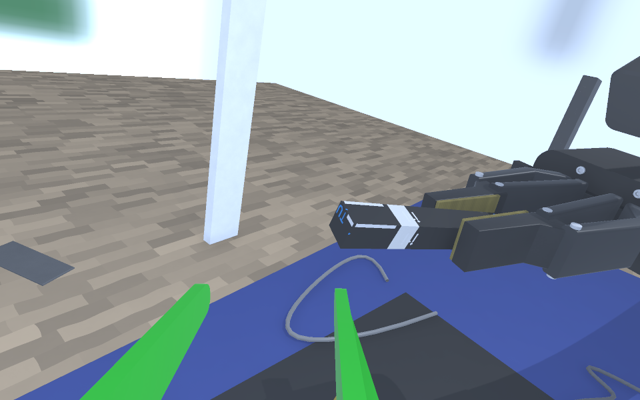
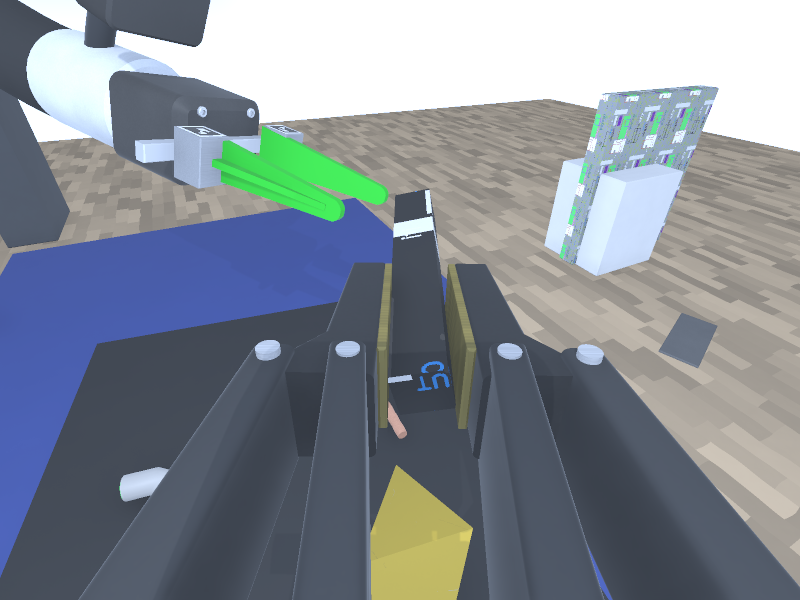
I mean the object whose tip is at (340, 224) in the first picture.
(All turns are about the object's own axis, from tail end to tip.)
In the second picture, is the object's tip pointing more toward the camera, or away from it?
away
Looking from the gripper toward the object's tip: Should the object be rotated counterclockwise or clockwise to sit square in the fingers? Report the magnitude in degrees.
clockwise, 13 degrees
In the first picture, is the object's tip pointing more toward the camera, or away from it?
toward
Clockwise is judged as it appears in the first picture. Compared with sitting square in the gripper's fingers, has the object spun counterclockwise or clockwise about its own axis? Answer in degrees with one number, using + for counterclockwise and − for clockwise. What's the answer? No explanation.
-13
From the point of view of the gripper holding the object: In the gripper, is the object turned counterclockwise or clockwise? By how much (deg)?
counterclockwise, 13 degrees
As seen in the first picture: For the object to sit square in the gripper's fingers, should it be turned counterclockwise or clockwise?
counterclockwise
